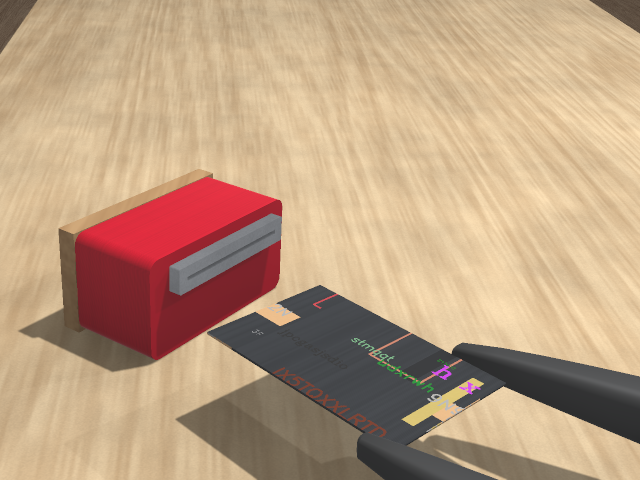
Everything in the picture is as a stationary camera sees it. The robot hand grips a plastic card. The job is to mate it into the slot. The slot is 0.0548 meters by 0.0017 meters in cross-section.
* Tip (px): (265, 308)
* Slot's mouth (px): (233, 253)
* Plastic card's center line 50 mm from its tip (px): (367, 366)
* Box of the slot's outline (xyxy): [188, 230, 274, 280]
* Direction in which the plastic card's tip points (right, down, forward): [-0.71, -0.34, 0.62]
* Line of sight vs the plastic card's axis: 50°
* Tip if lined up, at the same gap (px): (307, 280)
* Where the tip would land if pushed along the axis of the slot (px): (190, 278)

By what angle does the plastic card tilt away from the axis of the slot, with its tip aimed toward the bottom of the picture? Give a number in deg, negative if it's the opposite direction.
-6

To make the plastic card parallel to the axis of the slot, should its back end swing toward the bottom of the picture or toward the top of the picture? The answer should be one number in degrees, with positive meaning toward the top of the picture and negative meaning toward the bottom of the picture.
+6

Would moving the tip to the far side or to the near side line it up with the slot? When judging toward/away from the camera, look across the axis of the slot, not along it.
Far side

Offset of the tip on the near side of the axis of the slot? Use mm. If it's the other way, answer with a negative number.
+21

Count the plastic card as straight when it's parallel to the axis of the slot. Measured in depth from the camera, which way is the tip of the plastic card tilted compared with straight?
Away from the camera

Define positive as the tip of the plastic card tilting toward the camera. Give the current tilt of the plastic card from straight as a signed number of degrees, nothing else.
-9
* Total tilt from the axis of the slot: 11°
